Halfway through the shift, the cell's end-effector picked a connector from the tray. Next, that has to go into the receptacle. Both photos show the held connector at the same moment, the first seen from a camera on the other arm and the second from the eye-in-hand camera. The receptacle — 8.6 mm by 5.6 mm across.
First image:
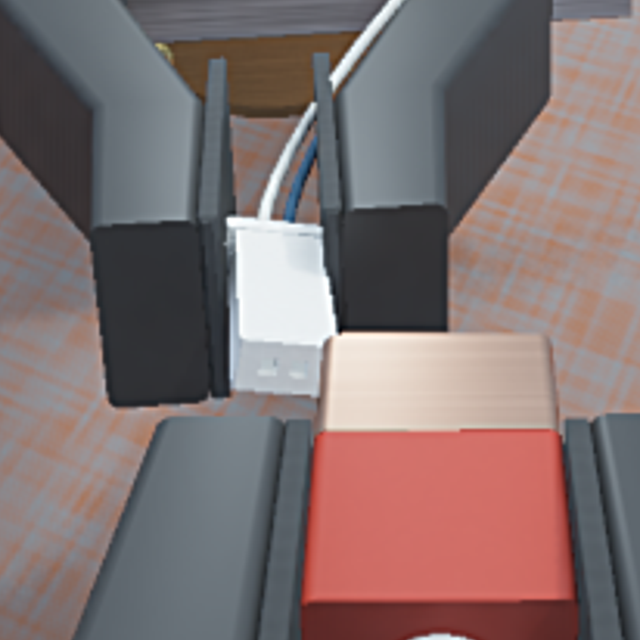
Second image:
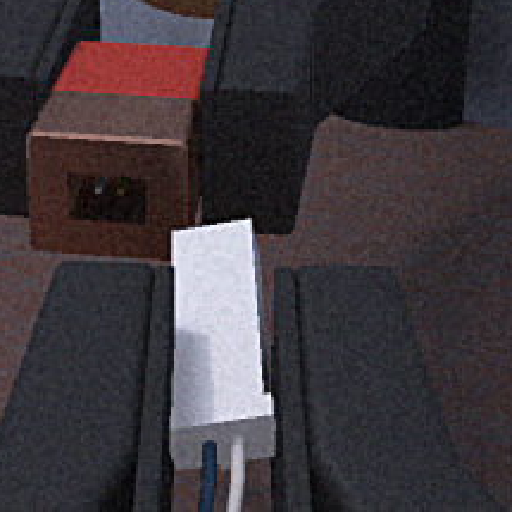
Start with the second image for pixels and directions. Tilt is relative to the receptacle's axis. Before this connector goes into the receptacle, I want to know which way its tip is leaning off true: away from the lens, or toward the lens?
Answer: Toward the lens
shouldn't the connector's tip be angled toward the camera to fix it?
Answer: no
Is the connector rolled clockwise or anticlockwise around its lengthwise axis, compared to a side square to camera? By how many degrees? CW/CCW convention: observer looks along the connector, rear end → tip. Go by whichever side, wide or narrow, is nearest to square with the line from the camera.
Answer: Anticlockwise, 9°
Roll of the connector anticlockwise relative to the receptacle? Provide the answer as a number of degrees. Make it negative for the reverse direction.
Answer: +11
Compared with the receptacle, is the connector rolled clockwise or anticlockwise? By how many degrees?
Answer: Anticlockwise, 11°
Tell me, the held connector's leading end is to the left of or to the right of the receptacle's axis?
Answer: Right
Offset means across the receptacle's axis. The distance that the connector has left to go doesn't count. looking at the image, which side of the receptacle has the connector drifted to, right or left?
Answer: right
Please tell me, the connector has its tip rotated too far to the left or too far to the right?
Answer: Too far to the left.
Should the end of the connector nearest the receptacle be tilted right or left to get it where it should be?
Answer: right
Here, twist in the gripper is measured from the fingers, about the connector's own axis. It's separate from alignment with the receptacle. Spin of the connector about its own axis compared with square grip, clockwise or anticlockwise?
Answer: Anticlockwise
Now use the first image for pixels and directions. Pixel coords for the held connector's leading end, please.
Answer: (284, 368)
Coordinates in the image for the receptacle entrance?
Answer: (437, 402)
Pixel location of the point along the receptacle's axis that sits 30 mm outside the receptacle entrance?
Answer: (435, 170)
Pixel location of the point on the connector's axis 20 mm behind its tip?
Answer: (274, 260)
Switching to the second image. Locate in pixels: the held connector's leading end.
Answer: (216, 240)
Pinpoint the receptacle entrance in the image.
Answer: (106, 198)
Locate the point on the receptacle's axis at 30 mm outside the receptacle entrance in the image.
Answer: (35, 392)
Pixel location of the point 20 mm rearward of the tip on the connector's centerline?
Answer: (223, 416)
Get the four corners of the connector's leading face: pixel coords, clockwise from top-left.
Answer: (173, 229), (250, 216), (259, 251), (183, 263)
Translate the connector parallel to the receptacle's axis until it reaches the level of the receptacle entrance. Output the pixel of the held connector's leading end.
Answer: (221, 214)
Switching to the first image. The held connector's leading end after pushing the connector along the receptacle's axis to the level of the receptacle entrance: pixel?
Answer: (279, 412)
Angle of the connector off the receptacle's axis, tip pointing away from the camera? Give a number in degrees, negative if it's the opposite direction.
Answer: -15
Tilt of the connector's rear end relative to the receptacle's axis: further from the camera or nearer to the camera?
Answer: Further
